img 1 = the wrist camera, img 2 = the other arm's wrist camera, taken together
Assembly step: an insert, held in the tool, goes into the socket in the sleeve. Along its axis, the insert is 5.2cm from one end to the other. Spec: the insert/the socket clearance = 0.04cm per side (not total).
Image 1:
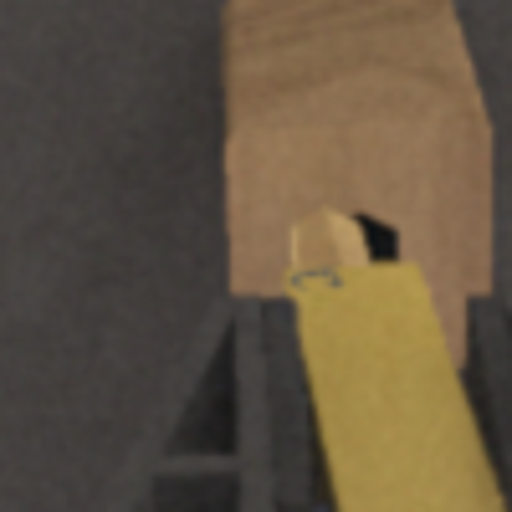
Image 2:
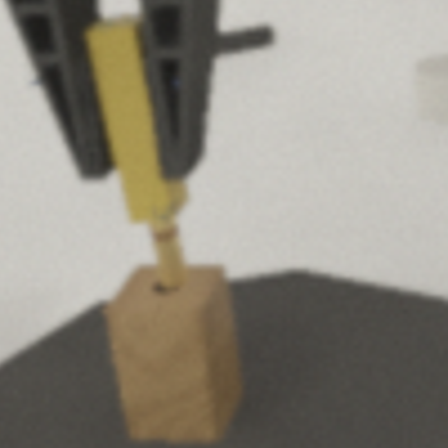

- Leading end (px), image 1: (324, 240)
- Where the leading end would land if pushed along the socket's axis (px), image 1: (323, 229)
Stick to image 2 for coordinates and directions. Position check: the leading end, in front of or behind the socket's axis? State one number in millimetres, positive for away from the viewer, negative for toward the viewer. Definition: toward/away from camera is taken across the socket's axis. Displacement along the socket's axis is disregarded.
-3
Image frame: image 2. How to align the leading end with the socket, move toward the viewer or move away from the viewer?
Away
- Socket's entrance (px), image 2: (166, 287)
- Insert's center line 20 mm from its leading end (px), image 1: (361, 372)
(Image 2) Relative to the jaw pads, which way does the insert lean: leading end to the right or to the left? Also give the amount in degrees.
Right, 4°
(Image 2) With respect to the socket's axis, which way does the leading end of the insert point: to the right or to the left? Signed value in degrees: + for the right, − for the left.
4
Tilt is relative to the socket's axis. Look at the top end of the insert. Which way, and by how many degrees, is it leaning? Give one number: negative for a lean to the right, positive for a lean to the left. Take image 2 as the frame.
+4°
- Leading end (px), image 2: (175, 282)
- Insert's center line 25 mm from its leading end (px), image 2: (149, 161)
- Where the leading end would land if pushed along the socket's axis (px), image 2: (177, 291)
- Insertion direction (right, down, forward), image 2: [0.08, 0.89, 0.46]
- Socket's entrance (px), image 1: (361, 251)
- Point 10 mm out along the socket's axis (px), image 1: (370, 314)
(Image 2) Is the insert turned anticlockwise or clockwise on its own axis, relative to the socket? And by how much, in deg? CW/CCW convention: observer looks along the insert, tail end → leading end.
Clockwise, 2°
